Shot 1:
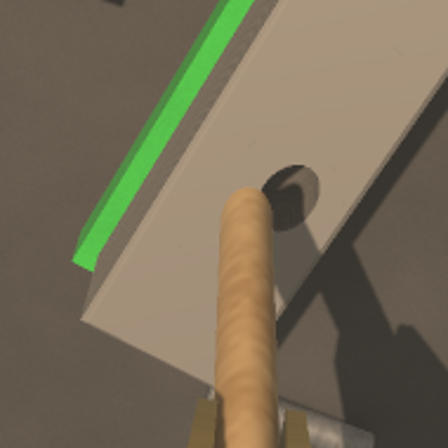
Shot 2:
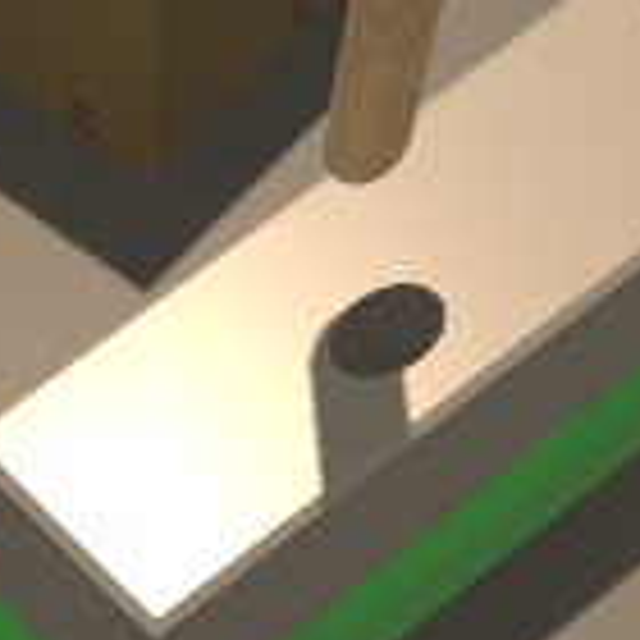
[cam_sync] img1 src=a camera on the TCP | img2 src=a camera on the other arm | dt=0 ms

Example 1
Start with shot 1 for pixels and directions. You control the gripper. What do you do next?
Swing the gripped part's rear end 2° left, pivoting on its leading end. Roll it 23° clockwise, as seen from its rear end. Shift the gripped part 7 mm right and 6 mm away from the camera. Then push it straight in.

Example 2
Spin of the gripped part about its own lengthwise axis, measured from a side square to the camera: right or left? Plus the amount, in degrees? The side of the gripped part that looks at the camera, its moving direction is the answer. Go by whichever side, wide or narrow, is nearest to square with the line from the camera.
Right, 6°
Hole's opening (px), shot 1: (287, 198)
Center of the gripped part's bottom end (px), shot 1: (246, 221)
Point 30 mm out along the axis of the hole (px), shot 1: (285, 296)
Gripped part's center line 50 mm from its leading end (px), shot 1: (245, 440)
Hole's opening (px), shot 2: (387, 330)
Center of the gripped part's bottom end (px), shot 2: (368, 135)
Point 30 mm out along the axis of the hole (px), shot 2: (423, 134)
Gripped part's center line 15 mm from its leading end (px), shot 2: (390, 31)
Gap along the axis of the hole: 20 mm
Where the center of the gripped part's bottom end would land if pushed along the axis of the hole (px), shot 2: (348, 262)
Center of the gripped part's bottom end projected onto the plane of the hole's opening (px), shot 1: (250, 162)
